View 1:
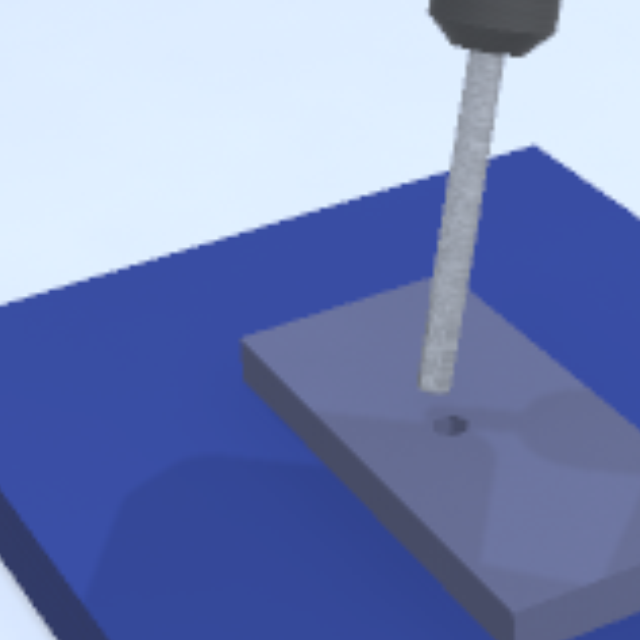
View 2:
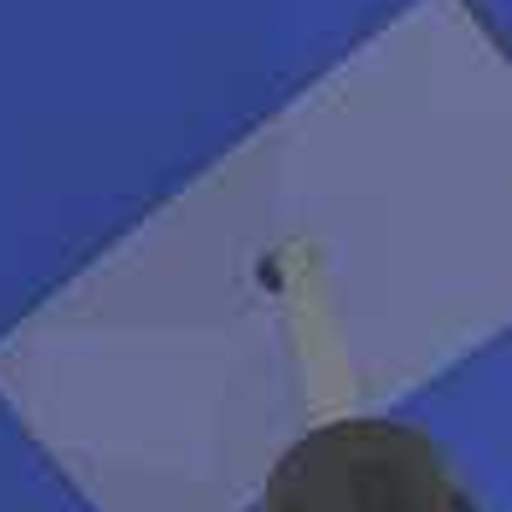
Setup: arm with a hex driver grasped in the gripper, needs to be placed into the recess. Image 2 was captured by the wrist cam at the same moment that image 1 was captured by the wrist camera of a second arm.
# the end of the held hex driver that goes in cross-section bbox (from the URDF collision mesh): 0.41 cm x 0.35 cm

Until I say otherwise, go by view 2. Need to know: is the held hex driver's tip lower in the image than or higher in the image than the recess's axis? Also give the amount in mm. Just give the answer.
2.3 mm higher

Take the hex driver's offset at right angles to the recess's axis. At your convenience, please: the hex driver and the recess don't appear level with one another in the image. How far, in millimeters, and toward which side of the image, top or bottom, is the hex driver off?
Toward the top, 2.3 mm

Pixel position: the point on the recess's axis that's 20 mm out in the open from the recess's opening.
(217, 342)

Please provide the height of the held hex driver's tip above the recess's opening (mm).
2.7

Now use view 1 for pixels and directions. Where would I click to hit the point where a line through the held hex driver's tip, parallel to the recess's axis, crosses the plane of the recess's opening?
(433, 410)

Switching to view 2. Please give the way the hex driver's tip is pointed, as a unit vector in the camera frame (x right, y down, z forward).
[-0.21, -0.48, 0.85]

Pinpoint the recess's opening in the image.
(276, 271)

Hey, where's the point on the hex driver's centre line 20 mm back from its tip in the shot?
(324, 359)

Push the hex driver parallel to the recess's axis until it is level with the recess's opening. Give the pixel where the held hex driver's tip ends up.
(306, 249)

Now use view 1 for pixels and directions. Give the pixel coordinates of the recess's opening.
(450, 425)

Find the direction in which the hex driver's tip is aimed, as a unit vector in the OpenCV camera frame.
[-0.15, 0.98, 0.15]

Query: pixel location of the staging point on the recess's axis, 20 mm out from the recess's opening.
(443, 270)

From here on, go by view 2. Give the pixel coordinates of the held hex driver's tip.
(299, 257)

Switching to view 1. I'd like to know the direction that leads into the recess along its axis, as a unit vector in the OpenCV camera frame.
[0.07, 0.89, 0.44]

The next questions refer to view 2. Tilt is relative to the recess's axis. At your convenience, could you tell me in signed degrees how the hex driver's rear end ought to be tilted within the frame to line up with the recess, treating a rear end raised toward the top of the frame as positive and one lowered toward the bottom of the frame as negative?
+8°

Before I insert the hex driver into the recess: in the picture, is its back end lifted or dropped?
Dropped

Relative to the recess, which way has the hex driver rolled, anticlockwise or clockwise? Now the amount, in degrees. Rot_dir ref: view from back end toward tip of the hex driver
Can't tell exactly from this view: probably between 5 deg clockwise and 24 deg anticlockwise. A closer look or another angle would help.

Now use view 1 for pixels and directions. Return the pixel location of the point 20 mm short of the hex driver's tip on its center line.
(460, 217)

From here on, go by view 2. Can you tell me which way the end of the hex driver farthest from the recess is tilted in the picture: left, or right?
Right

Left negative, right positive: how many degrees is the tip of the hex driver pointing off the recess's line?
-19°

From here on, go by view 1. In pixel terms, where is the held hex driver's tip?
(432, 389)

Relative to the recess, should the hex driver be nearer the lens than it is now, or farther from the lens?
Nearer

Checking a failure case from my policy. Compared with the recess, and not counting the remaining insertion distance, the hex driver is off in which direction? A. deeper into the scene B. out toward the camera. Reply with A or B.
A
